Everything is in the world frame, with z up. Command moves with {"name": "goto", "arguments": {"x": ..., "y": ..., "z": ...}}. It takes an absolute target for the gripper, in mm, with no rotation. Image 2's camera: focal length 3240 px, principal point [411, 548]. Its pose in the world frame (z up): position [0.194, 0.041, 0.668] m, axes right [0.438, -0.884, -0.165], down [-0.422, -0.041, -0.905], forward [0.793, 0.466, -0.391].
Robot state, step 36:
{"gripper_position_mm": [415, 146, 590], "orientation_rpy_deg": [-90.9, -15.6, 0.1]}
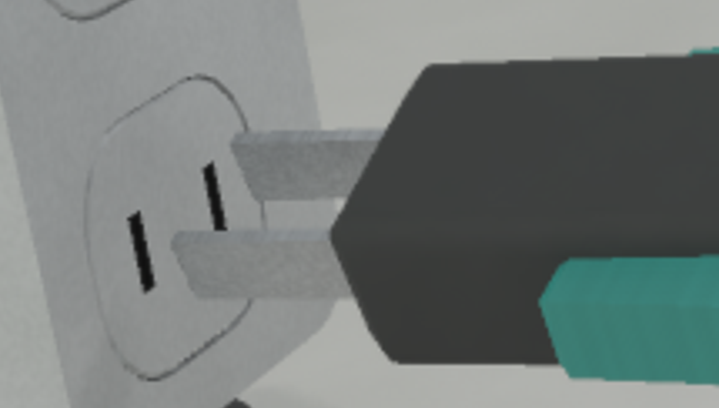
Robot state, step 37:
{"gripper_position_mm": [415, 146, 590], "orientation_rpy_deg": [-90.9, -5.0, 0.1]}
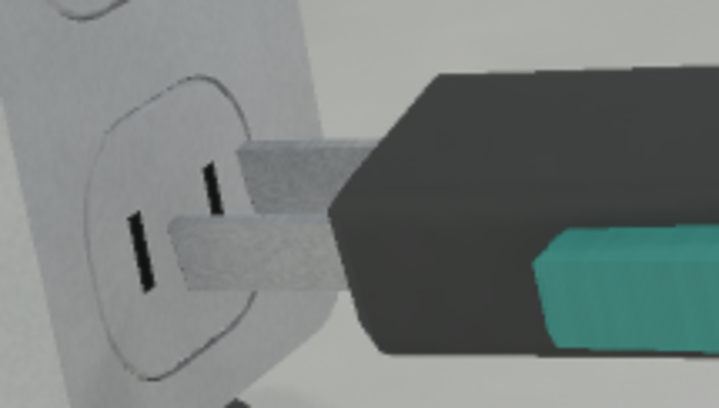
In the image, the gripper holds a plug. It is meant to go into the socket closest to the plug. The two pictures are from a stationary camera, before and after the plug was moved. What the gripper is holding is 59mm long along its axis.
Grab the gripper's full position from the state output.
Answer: [415, 146, 590]

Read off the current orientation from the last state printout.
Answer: [-90.9, -5.0, 0.1]

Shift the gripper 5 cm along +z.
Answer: {"name": "goto", "arguments": {"x": 415, "y": 146, "z": 640}}
